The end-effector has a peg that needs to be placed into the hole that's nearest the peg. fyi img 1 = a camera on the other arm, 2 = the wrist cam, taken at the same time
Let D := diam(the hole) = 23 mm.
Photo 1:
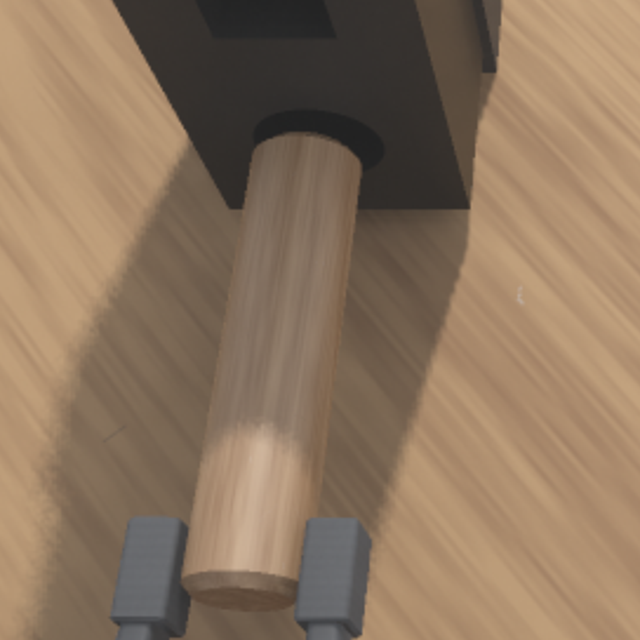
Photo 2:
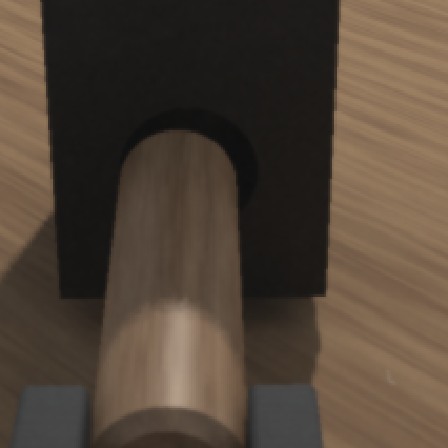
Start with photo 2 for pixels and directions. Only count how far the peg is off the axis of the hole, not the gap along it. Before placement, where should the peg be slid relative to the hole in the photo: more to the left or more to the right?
It should be slid more to the right.
